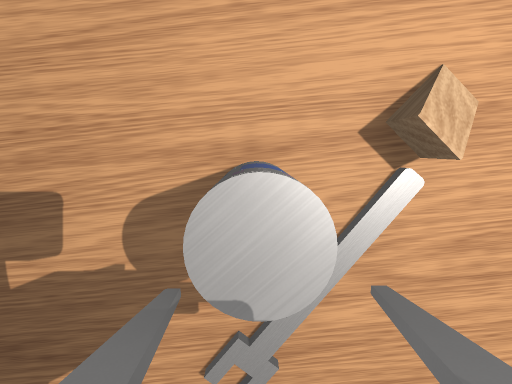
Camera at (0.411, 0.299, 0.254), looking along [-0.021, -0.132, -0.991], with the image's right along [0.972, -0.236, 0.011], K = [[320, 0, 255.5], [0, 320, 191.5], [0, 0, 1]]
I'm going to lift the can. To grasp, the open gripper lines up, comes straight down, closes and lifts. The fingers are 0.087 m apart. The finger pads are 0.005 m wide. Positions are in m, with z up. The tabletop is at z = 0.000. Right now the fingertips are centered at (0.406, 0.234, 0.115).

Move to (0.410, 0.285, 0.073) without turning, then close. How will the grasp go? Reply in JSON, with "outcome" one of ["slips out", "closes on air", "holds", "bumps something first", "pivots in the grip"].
{"outcome": "slips out"}
